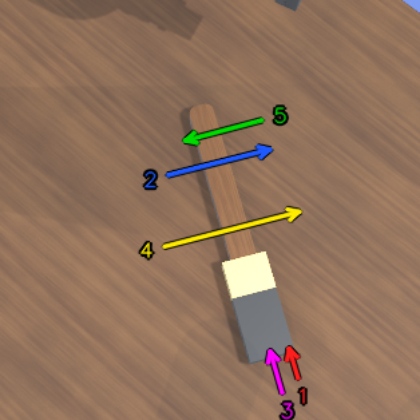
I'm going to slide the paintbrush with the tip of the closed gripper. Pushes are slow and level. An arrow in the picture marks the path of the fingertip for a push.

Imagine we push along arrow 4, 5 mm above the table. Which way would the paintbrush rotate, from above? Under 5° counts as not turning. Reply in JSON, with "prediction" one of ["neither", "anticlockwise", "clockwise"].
{"prediction": "clockwise"}
